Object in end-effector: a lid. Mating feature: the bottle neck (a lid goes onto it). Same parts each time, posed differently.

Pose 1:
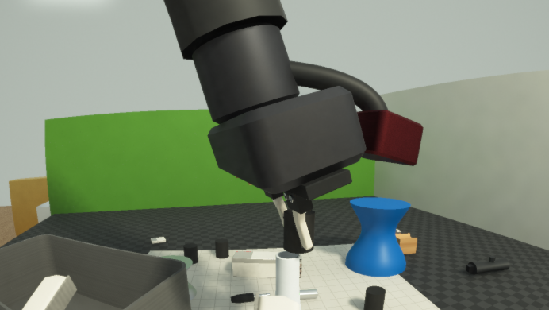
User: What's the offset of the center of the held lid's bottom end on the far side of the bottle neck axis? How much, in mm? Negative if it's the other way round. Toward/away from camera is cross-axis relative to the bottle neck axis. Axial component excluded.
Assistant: +3.1
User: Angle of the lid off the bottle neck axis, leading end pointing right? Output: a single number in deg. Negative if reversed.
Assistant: -1
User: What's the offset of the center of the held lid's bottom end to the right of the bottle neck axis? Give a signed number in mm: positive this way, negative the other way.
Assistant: +6.9
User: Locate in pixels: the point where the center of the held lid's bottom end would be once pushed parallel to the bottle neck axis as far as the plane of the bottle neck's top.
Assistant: (298, 253)
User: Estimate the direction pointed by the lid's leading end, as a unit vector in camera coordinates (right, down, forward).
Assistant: [-0.01, 0.99, 0.17]

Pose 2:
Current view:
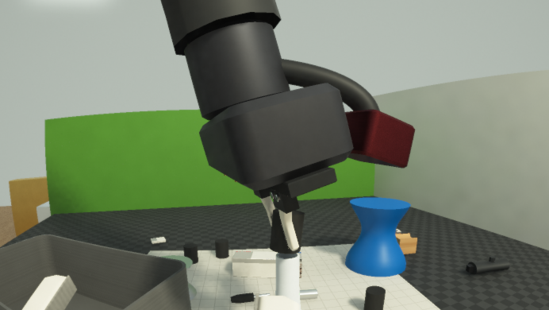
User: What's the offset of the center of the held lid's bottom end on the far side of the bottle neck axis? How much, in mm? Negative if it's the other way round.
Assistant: -0.2
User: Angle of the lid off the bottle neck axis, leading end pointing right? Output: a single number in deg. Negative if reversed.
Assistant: -6
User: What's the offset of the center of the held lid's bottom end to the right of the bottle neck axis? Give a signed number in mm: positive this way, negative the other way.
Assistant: -1.8
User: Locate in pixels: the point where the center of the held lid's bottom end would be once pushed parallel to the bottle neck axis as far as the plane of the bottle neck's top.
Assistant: (284, 255)
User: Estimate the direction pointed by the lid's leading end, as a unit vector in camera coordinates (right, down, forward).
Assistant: [-0.10, 0.99, 0.12]
